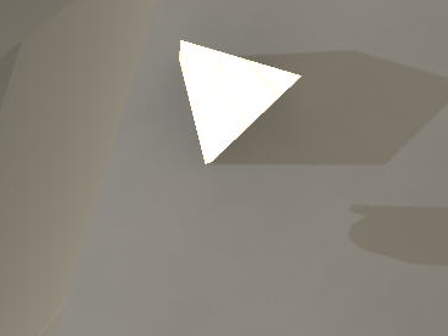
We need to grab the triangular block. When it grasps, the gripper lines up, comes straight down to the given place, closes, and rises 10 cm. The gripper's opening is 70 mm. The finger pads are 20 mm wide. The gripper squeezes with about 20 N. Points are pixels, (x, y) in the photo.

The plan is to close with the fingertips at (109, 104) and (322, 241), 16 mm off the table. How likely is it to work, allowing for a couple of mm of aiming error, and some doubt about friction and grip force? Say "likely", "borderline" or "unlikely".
borderline
